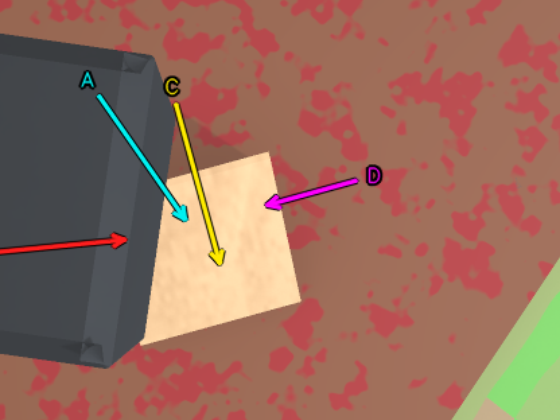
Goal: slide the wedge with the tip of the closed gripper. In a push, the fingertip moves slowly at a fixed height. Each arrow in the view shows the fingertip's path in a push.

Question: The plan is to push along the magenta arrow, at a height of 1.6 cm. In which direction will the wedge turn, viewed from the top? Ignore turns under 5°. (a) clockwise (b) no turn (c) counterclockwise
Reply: b
